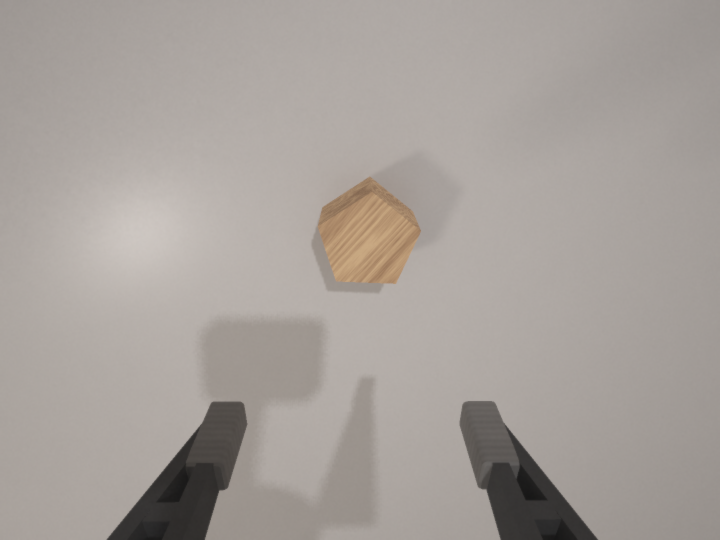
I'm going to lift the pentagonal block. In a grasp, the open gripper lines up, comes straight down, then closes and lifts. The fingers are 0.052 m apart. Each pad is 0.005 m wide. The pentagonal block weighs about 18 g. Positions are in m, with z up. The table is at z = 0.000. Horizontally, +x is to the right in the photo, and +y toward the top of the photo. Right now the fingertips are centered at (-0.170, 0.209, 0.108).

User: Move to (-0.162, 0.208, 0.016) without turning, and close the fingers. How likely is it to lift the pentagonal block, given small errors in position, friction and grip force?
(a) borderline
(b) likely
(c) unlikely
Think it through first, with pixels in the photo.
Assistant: Open fingertips: (312, 259) and (428, 259)
Their height above the table: 0.016 m
Way in: clear.
The fingers overlap it by 0.010 m from their tips.
Width at the pads: 0.031 m
Once gripped, the pads press on it about 20° from head-on.
Weight: about 18 g
Center of mass: (367, 233), 0.011 m horizontally from the middle of where it's gripped
The pads can hold that.
Answer: b

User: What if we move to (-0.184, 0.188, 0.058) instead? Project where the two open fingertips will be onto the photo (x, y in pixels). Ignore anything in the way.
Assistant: (247, 353) and (384, 353)

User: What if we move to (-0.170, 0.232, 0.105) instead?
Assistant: (236, 325) and (468, 326)
